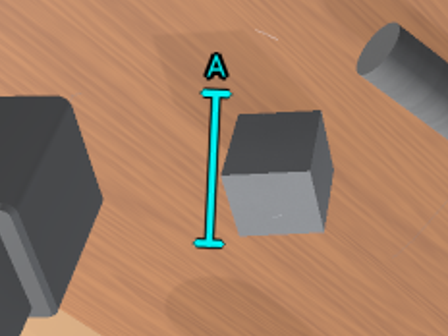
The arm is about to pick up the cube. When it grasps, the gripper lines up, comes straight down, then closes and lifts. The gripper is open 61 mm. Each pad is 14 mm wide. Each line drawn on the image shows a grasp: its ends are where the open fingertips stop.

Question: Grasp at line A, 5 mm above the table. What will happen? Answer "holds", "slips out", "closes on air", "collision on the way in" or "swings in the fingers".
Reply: slips out
